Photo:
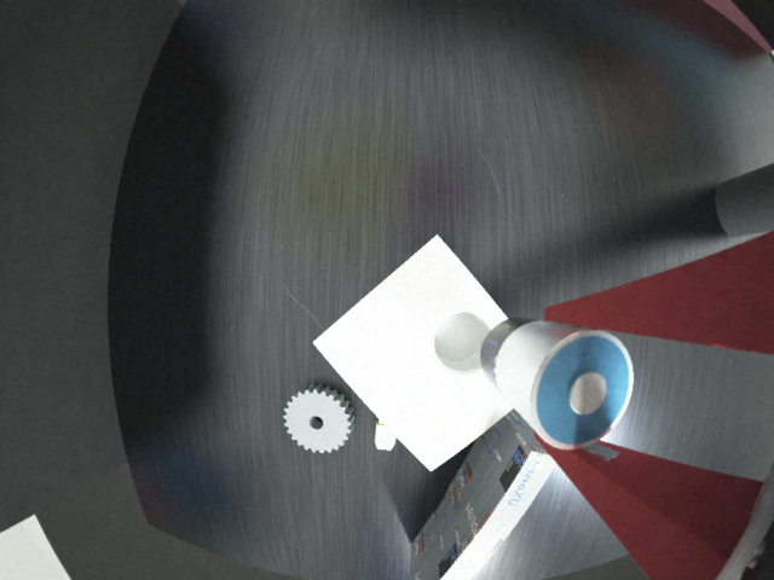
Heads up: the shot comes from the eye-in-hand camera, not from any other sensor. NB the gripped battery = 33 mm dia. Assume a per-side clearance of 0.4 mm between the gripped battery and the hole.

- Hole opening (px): (464, 342)
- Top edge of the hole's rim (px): (464, 312)
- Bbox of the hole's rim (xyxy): [434, 312, 493, 372]
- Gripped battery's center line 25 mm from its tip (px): (537, 366)
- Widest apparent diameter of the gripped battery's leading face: 75 px
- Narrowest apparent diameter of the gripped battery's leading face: 68 px
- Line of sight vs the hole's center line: 13 degrees
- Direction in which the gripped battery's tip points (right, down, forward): [0.08, 0.03, 1.00]
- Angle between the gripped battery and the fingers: 21 degrees
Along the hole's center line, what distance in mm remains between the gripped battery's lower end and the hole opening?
Hard to tell when looking along the axis: about 24 to 43 mm. A look from the side would help.
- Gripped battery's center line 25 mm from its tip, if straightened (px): (538, 367)
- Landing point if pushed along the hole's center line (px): (493, 341)
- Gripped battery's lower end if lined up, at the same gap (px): (480, 356)
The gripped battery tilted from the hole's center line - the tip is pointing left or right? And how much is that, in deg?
0 degrees
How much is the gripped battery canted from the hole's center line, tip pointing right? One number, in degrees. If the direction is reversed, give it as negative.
0
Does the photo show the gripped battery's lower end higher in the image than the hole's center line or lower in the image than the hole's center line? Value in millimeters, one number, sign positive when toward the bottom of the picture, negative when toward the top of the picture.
-0.2
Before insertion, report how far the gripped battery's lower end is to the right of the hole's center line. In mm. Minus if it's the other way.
16.5
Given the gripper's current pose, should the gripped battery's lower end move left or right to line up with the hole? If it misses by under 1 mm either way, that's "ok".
Left
